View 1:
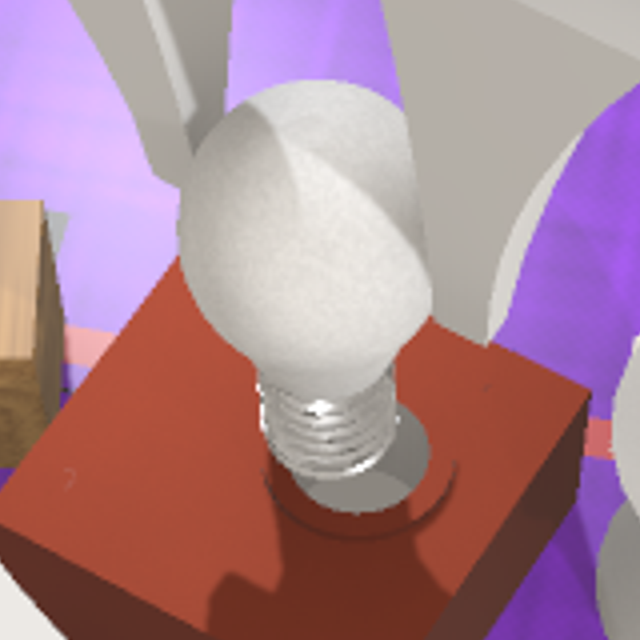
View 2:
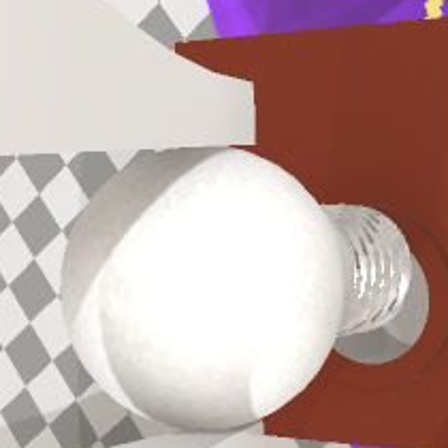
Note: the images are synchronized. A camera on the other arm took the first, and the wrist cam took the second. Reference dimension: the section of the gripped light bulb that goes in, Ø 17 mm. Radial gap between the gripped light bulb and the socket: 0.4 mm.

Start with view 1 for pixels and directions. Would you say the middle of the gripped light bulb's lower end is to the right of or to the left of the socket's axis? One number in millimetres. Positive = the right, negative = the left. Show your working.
Leading end at (329,426), socket at (358,451)
Gap along the axis ≈ 2.4 mm
Pushed straight in, it lands at (330,438)
Its miss has a component of 28.1 px to the left
Scale that way ≈ 7.98 px/mm
Offset = 28.1 / 7.98 = 3.5 mm
Answer: -3.5
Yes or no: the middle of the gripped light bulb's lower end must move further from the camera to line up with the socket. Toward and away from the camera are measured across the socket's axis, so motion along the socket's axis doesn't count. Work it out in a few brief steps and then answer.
View 1: leading end at (329,426), socket at (358,451)
View 2: leading end at (357,267), socket at (367,296)
Let g be the gap along the axis, d the offset away from view 1's camera, and s the offset to the right in view 1
s ≈ -3.5 mm
In view 1 it looks 3.1 mm out along the axis: 0.56 g + 0.83 d + 0.01 s = 3.1
In view 2 it looks 0.4 mm out along the axis: 0.47 g - 0.83 d - 0.3 s = 0.4
Solving: g = 2.4 mm, d = 2.1 mm
Answer: no
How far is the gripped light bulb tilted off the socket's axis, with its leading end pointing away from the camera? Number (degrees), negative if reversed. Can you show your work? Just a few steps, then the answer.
Leading end at (329,426)
50 mm back along its center line: (310,142)
If it were straight, that would be at (321,146)
The difference has a component of 4.0 px further from the camera
At about 7.68 px/mm, that's 4.0 / 7.68 = 0.5 mm
Its tail end leans asin(0.5 / 50) = 1° that way, so its leading end points nearer to the camera
Answer: -1
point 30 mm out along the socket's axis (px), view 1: (356,298)
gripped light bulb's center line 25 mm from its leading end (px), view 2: (256,279)
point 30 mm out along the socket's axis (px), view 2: (247,322)
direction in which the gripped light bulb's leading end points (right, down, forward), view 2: [0.57, 0.01, 0.82]
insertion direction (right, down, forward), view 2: [0.57, -0.01, 0.82]
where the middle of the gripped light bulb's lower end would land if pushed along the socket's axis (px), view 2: (365,265)
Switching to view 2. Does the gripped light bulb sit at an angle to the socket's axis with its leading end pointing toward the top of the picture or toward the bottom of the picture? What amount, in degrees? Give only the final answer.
1° down
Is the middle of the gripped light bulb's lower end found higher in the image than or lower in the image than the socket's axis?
higher
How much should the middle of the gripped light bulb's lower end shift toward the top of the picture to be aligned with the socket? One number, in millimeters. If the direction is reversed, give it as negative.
-4.1
